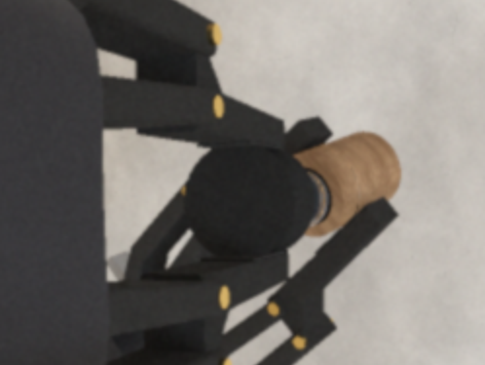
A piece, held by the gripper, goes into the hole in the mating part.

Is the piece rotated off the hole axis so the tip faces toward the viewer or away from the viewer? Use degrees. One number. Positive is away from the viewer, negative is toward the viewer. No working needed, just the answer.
25
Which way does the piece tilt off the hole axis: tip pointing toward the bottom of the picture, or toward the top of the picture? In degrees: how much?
down, 6°
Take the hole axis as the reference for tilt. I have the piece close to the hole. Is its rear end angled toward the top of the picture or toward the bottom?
Top
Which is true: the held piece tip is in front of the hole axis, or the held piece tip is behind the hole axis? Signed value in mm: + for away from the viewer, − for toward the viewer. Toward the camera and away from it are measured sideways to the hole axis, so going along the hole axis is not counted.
0.0
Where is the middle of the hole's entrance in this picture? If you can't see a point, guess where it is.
(307, 196)
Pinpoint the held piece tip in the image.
(300, 199)
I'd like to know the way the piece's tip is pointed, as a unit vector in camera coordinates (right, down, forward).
[0.28, 0.01, 0.96]
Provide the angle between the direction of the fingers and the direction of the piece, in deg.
0°
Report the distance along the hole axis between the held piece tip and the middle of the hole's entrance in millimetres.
4.0 mm
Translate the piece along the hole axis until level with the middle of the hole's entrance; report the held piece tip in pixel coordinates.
(307, 196)
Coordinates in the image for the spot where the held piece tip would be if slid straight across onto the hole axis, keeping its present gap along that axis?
(300, 199)
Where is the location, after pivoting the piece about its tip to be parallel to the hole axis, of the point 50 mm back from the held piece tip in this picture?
(190, 249)
